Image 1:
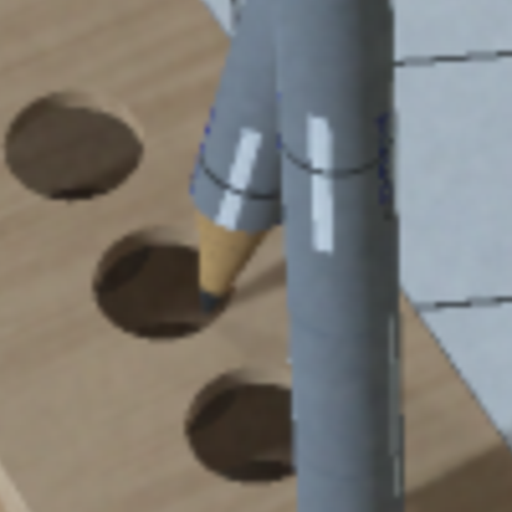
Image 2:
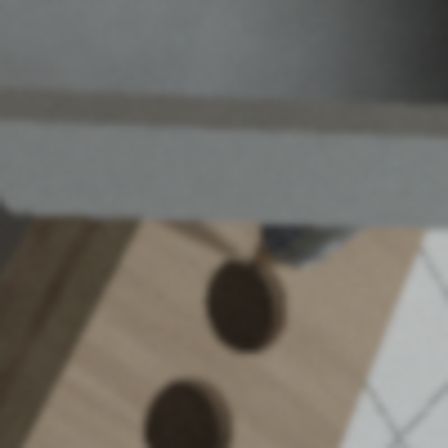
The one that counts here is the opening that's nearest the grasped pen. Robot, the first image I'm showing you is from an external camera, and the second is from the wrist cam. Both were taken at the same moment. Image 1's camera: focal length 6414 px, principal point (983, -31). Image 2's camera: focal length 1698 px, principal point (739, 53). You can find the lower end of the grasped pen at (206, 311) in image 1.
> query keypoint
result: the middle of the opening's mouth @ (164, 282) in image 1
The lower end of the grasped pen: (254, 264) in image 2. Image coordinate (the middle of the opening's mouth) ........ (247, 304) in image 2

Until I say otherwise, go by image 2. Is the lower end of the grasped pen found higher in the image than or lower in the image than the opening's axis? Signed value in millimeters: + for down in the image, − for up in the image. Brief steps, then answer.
Leading end at (254, 264), opening at (247, 304)
Gap along the axis ≈ 0.3 mm
Pushed straight in, it lands at (252, 265)
Its miss has a component of 37.0 px up in the image
Scale that way ≈ 7.63 px/mm
Offset = 37.0 / 7.63 = 4.8 mm
=> -4.8
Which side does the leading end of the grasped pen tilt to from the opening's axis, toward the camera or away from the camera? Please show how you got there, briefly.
Leading end at (254, 264)
10 mm back along its center line: (282, 243)
If it were straight, that would be at (303, 252)
The difference has a component of 15.6 px toward the camera
At about 6.25 px/mm, that's 15.6 / 6.25 = 2.5 mm
Its back end leans asin(2.5 / 10) = 14° that way, so its leading end points away from the camera
=> Away
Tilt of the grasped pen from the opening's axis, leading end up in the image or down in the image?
Down
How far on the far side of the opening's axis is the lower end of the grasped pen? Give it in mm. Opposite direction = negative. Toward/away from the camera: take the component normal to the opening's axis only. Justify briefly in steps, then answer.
Image 2: leading end at (254, 264), opening at (247, 304)
Image 1: leading end at (206, 311), opening at (164, 282)
Let g be the gap along the axis, d the offset away from image 2's camera, and s the offset downward in image 2
s ≈ -4.8 mm
In image 2 it looks 1.9 mm out along the axis: 0.61 g + 0.79 d + 0.01 s = 1.9
In image 1 it looks -3.0 mm out along the axis: 0.59 g - 0.75 d + 0.31 s = -3.0
Solving: g = 0.3 mm, d = 2.2 mm
=> 2.2
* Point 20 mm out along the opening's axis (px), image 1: (154, 150)
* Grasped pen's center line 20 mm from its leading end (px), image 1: (253, 153)
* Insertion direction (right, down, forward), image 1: [-0.06, 0.63, 0.78]
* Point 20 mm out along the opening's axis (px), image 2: (348, 280)
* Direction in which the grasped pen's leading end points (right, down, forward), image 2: [-0.57, 0.37, 0.73]
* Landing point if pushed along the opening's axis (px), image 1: (206, 313)
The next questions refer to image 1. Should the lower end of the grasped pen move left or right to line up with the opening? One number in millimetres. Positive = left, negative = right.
3.7
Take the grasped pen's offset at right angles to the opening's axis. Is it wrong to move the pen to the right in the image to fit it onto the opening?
Yes
